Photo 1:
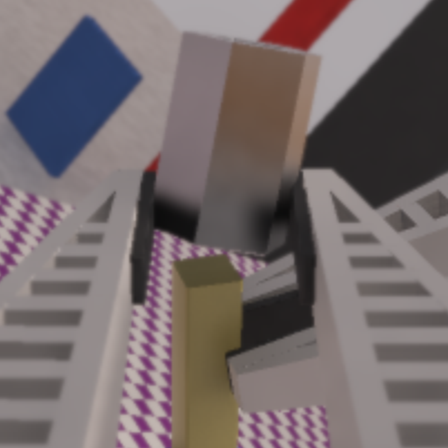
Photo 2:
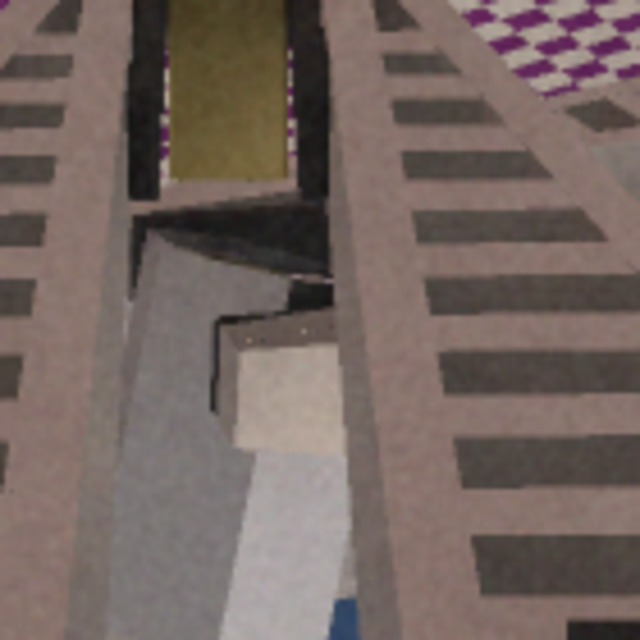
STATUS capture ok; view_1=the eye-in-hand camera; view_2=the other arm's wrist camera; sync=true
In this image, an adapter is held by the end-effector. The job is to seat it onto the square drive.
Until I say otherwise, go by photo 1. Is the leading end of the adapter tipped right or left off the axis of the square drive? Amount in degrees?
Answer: Left, 10°
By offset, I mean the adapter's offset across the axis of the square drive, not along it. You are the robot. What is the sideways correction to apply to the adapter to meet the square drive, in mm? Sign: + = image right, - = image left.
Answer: -1 mm
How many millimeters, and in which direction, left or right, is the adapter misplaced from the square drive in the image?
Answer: 1 mm, right
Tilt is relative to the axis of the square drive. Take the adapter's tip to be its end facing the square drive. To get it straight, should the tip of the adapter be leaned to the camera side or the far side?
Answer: Lean it 16° to the far side.
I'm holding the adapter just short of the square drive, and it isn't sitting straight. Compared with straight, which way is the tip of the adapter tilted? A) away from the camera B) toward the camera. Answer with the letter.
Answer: B
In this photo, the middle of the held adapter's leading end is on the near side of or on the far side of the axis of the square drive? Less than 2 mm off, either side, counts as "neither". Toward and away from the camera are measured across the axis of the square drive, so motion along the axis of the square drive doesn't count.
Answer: Near side
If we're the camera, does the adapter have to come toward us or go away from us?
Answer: away from us
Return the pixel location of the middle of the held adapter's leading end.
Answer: (216, 236)
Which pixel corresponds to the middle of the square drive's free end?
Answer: (206, 270)
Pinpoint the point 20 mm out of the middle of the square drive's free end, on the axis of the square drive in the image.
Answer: (208, 158)
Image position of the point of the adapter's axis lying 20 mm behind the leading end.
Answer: (240, 111)
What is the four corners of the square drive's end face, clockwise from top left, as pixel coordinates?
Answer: (171, 260), (225, 253), (243, 280), (186, 288)
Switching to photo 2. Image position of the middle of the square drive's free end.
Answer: (228, 162)
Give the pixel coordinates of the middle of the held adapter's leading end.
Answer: (269, 255)
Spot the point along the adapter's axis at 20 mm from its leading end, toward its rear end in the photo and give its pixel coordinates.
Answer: (222, 494)
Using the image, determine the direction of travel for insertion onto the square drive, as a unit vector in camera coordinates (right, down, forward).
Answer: [-0.01, -0.97, -0.23]
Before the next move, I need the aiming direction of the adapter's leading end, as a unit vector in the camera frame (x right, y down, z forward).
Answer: [0.20, -0.98, 0.02]
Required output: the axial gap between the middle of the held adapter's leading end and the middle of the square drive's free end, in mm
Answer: 8 mm
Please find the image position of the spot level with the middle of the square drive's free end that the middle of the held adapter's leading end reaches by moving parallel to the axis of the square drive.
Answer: (269, 164)
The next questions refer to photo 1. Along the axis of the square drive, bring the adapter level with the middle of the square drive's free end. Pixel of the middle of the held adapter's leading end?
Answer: (215, 280)
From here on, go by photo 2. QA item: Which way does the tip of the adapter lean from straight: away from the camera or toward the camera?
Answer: The tip leans 14° away from the camera.
